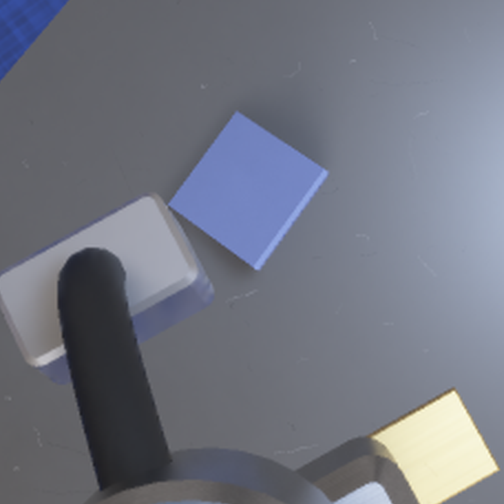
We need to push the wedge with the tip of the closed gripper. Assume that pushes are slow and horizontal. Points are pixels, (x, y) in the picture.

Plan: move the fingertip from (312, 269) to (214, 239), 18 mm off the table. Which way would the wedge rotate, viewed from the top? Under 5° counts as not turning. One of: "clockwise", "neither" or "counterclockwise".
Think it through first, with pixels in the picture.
In the picture, it goes mostly left.
The center of mass is at (259, 198).
The push's line passes below the center of mass.
Pushing left, below the center of mass, turns it clockwise.
Answer: clockwise
